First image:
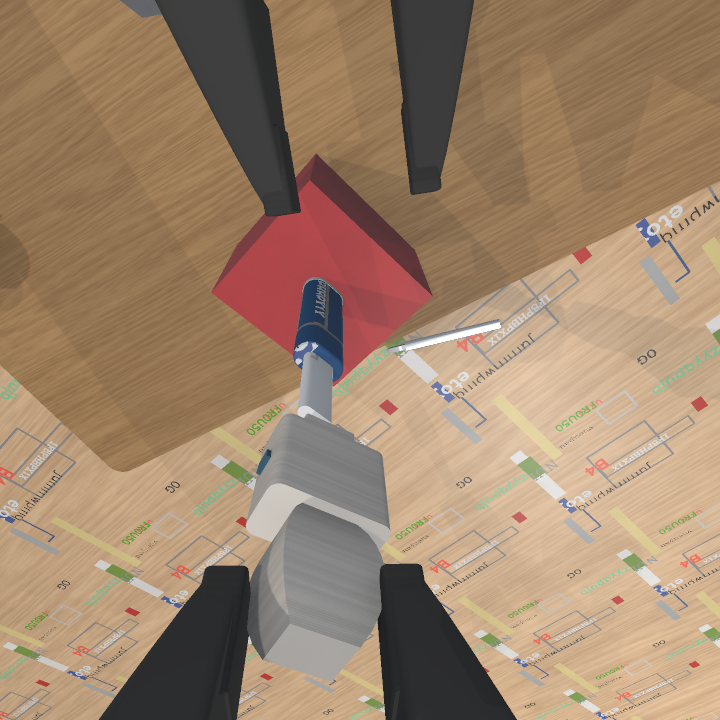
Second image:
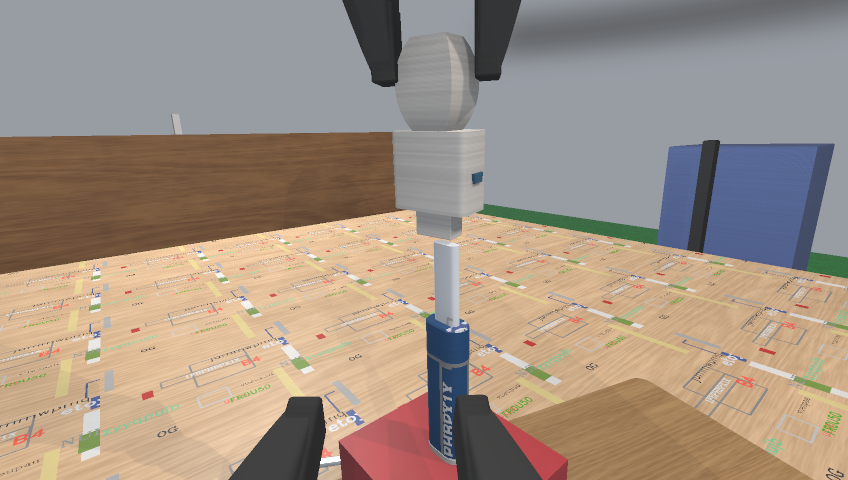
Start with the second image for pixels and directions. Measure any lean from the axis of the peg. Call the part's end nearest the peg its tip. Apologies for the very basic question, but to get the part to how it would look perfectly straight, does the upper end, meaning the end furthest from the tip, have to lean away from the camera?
Yes
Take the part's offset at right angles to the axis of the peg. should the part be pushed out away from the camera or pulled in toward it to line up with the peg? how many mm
pulled in toward the camera, 4 mm
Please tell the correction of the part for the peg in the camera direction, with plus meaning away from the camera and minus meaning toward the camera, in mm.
-4 mm
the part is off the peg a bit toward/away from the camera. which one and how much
away, 4 mm
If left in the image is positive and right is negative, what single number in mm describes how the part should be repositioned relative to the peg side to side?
-3 mm
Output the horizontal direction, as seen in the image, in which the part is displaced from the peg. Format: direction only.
left
